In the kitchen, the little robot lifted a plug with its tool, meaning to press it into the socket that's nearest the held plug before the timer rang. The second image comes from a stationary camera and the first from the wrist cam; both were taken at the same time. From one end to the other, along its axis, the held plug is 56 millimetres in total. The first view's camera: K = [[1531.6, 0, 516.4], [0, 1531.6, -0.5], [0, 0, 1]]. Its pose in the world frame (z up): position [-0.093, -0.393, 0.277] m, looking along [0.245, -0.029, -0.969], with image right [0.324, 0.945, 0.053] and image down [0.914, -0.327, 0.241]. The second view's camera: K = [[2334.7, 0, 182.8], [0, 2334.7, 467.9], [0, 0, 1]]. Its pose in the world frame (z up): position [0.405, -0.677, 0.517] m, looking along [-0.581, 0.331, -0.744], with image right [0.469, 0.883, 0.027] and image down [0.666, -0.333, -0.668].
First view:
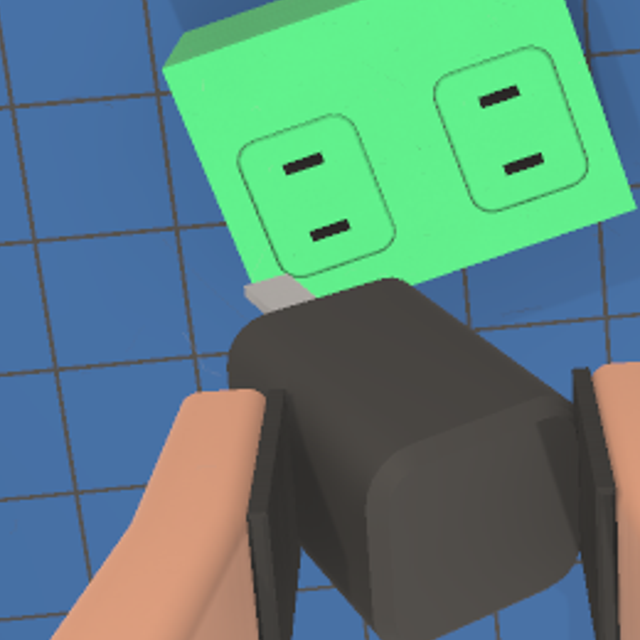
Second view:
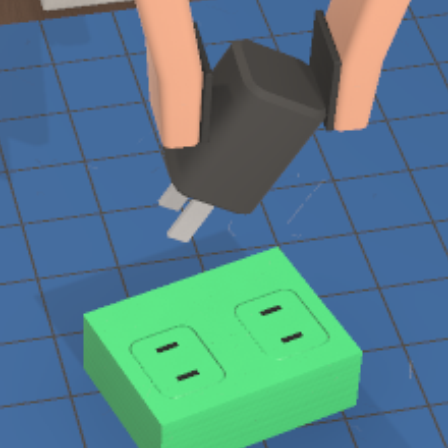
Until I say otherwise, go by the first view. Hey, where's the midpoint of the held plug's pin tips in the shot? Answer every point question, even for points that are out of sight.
(268, 326)
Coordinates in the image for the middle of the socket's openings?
(316, 197)
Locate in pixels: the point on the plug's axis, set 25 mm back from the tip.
(353, 404)
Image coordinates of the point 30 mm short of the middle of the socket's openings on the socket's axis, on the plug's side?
(302, 270)
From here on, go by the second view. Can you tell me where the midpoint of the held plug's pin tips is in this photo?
(171, 222)
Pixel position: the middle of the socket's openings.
(177, 361)
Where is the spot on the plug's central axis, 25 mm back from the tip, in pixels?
(219, 158)
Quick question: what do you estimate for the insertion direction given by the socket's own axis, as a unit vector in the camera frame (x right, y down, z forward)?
[-0.03, 0.67, 0.74]
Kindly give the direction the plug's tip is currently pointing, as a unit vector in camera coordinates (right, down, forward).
[-0.52, 0.63, 0.58]
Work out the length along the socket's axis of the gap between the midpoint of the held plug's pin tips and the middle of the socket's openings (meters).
0.053
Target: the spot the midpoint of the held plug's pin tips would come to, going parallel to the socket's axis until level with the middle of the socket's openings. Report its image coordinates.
(167, 357)
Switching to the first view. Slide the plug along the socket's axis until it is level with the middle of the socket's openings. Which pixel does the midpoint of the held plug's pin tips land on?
(301, 187)
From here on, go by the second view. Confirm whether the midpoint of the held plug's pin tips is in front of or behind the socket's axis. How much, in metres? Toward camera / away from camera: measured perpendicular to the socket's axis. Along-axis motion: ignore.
0.001 m behind
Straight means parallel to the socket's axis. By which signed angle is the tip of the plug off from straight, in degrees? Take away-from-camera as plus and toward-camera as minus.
-6°
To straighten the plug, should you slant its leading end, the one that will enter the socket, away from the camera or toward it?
away
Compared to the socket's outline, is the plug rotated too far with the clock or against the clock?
with
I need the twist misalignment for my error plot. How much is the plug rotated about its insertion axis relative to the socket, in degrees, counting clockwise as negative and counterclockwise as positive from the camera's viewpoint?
-17°
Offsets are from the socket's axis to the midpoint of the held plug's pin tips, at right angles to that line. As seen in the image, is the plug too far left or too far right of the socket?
Too far left
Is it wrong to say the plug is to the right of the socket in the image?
Yes
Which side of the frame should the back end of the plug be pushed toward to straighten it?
Left
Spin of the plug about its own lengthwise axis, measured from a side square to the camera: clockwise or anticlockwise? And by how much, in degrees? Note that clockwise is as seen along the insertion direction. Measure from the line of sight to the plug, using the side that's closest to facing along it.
34° anticlockwise
